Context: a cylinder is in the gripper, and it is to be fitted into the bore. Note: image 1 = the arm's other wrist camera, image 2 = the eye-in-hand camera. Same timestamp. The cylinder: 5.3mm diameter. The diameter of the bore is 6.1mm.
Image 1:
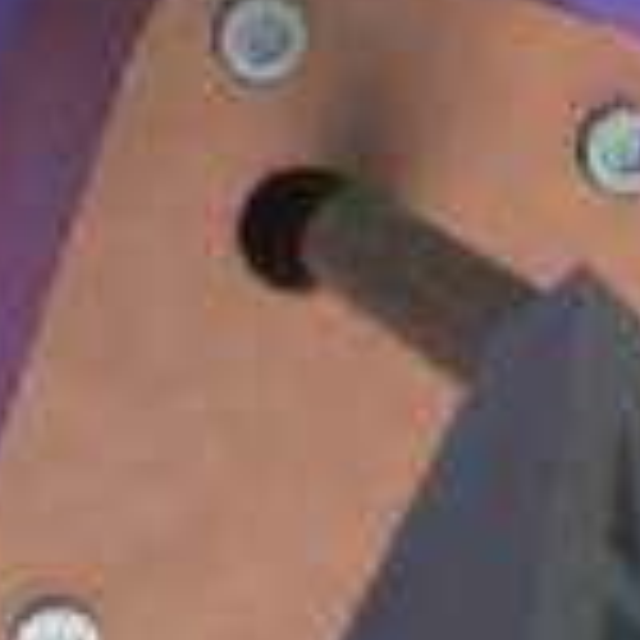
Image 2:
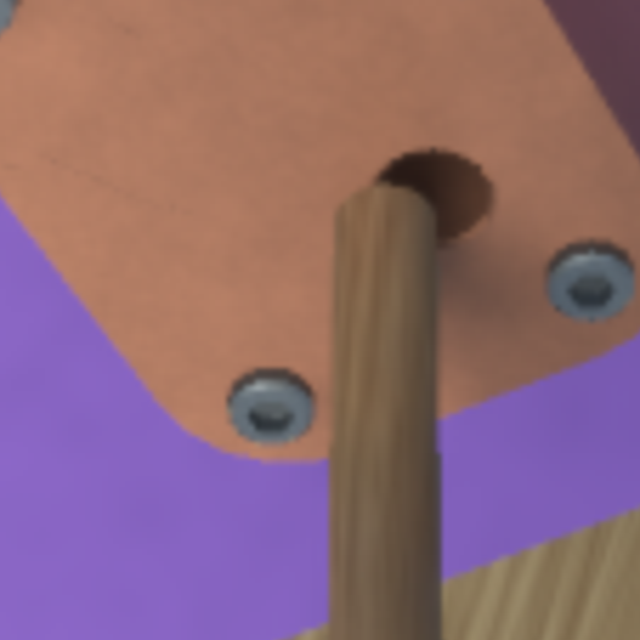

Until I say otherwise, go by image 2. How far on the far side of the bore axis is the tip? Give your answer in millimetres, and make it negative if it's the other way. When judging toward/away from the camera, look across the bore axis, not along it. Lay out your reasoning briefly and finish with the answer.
Image 2: tip at (385,224), bore at (431,199)
Image 1: tip at (357,243), bore at (301,229)
Let g be the gap along the axis, d the offset away from image 2's camera, and s the offset to the right in image 2
s ≈ -2.4 mm
In image 2 it looks 1.2 mm out along the axis: 0.63 g + 0.77 d + 0.01 s = 1.2
In image 1 it looks -1.3 mm across the axis (down is positive): -1.0 d - 0.04 s = -1.3
Solving: g = 0.2 mm, d = 1.4 mm
Answer: 1.4
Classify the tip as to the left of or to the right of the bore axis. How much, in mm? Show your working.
Tip at (385,224), bore at (431,199)
Gap along the axis ≈ 0.2 mm
Pushed straight in, it lands at (385,221)
Its miss has a component of 47.2 px to the left
Scale that way ≈ 19.49 px/mm
Offset = 47.2 / 19.49 = 2.4 mm
Answer: left, 2.4 mm
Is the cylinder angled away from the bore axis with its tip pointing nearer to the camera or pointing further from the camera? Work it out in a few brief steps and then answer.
If it were straight, the cylinder would be seen about 40° from end-on
It's seen about 42° from end-on
Its tail end leans 42 - 40 = 2° further from the camera, so its tip points nearer to the camera
Answer: nearer
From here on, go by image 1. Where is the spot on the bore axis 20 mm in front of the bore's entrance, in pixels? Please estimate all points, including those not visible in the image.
(393,312)
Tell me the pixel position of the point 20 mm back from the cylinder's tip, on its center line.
(468,316)
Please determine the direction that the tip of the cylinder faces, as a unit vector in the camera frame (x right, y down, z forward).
[-0.31, -0.05, 0.95]
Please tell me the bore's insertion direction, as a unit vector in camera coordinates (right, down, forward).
[-0.28, -0.07, 0.96]
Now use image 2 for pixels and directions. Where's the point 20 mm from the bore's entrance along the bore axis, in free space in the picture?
(438,467)
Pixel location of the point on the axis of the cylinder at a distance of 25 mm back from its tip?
(385,581)
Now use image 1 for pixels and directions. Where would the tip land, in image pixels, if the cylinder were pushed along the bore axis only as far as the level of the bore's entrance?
(356,242)
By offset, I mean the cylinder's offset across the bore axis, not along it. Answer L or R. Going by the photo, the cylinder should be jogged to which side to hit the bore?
L
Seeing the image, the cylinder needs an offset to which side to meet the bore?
The left
